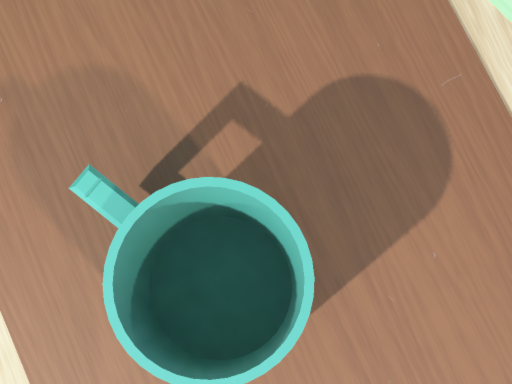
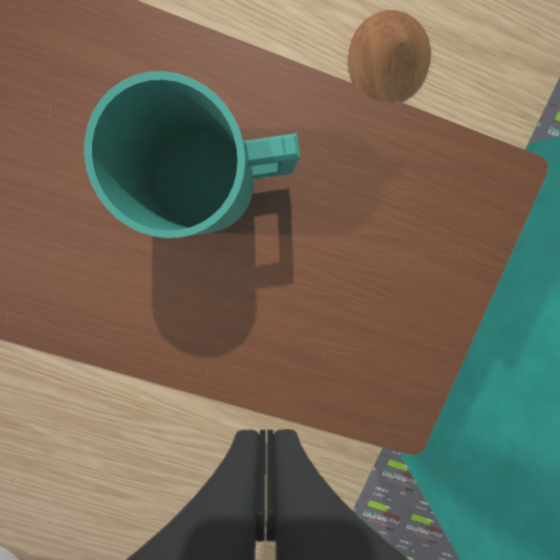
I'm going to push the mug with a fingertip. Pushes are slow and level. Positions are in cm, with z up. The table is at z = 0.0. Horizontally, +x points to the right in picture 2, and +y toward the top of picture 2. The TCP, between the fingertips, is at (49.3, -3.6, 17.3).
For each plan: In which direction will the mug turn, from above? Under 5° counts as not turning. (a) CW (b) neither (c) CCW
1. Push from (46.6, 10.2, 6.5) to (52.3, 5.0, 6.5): a
